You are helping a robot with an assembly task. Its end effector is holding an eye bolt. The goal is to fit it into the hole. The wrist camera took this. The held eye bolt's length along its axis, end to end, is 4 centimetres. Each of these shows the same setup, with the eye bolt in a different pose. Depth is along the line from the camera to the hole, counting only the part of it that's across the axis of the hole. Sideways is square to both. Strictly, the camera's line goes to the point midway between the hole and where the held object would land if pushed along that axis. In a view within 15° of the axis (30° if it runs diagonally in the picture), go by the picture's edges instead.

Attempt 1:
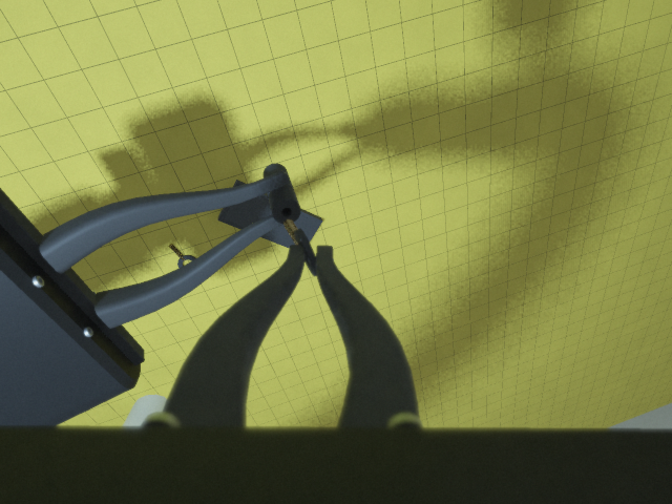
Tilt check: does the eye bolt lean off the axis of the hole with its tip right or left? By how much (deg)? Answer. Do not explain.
8.3° left
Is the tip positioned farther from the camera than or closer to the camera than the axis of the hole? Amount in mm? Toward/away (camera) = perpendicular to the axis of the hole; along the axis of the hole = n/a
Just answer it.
3 mm farther

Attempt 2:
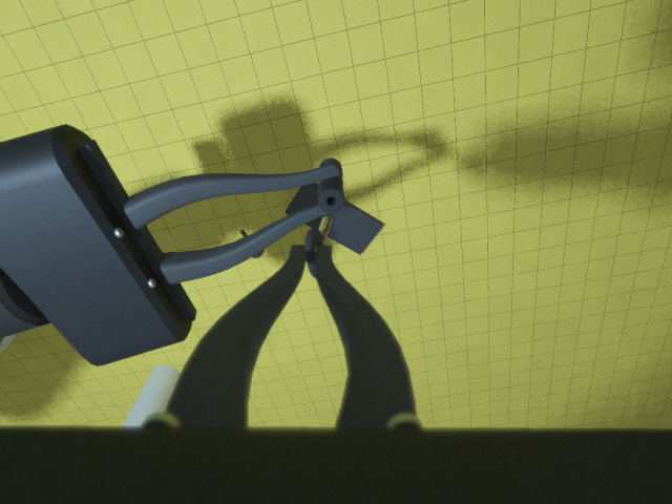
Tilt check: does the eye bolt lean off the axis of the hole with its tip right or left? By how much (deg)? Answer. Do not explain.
9.3° right
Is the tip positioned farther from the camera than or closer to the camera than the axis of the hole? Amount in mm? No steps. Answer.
1 mm farther

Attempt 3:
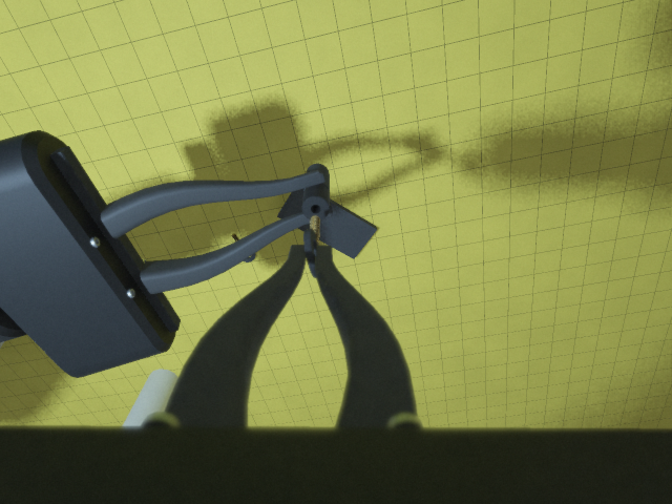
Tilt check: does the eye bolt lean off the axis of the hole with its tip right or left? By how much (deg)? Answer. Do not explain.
0.0°
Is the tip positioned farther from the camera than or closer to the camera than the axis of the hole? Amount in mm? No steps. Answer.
0 mm

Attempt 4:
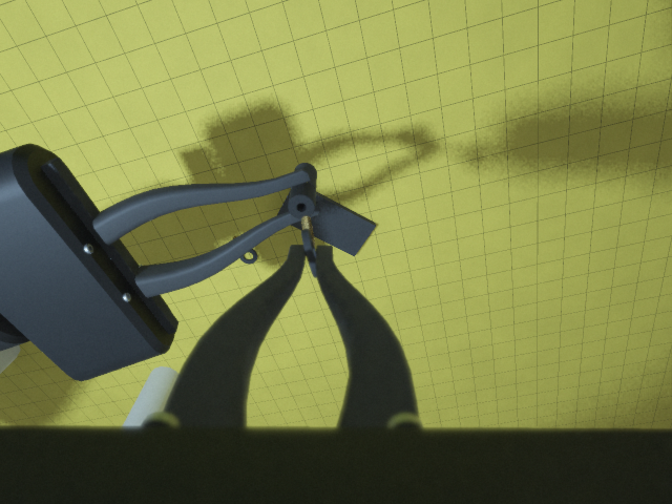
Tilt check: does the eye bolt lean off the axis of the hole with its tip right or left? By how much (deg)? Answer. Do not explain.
7.1° left
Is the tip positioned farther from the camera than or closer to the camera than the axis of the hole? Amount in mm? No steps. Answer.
1 mm closer

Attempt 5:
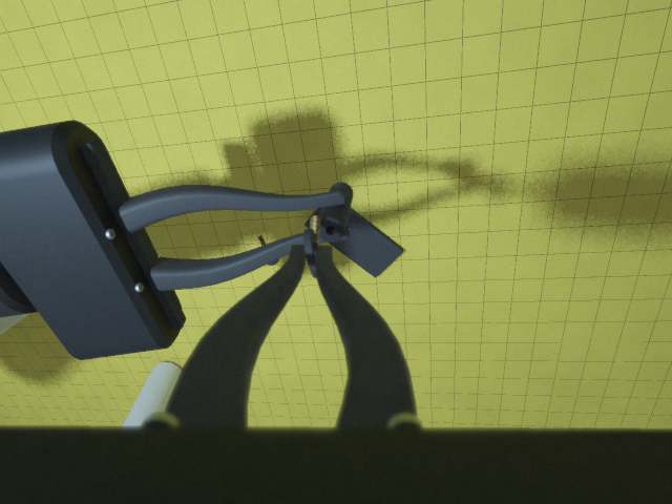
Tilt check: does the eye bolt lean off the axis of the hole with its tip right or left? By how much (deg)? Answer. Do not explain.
8.7° left
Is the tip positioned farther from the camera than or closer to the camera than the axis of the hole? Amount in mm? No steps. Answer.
4 mm closer

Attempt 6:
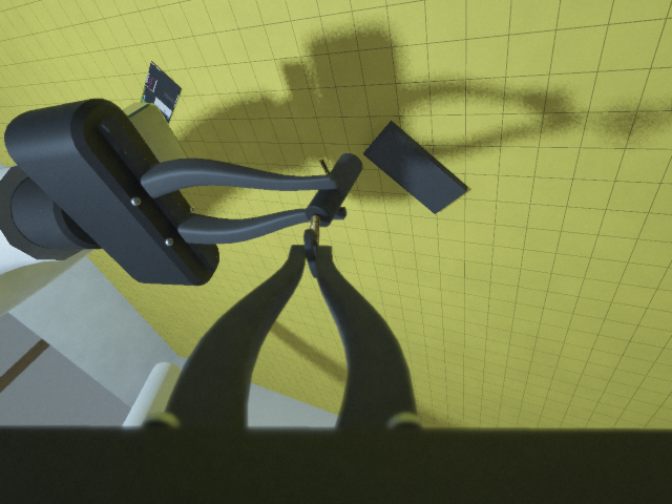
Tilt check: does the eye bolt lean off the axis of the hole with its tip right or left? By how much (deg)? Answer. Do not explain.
14.0° left
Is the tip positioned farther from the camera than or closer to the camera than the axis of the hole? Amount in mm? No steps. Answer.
1 mm closer

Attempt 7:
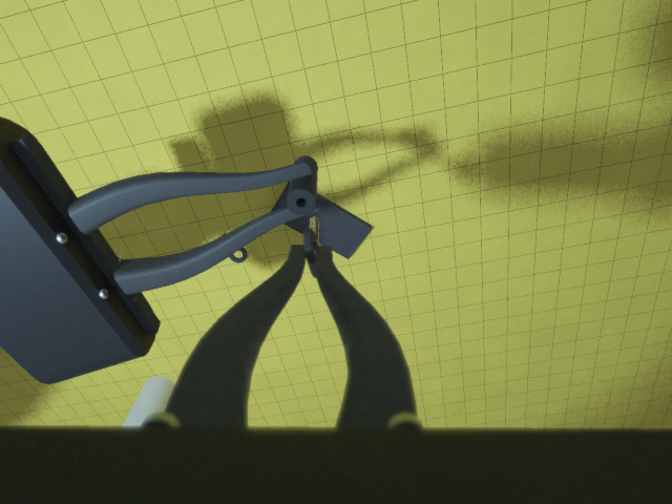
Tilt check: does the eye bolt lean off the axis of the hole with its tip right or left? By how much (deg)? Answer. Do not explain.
0.3° left
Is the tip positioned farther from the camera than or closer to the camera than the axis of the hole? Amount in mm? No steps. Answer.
9 mm farther

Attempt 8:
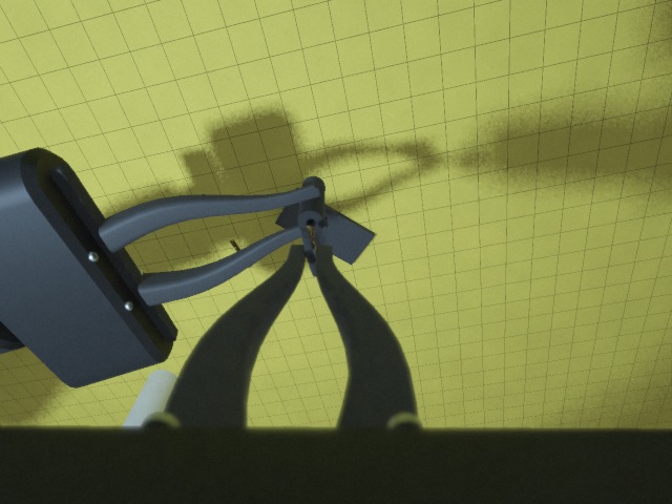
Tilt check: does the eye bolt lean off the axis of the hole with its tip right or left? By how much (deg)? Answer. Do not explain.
2.5° left
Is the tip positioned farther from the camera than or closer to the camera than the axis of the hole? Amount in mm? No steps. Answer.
2 mm closer
